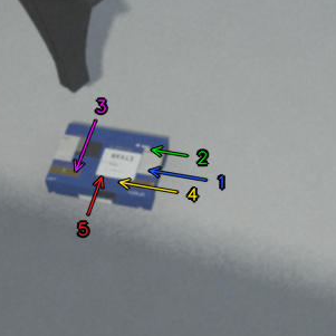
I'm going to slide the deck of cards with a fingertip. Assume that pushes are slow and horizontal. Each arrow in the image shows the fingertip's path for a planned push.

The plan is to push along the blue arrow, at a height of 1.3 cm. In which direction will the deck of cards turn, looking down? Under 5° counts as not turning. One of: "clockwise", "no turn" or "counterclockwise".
no turn
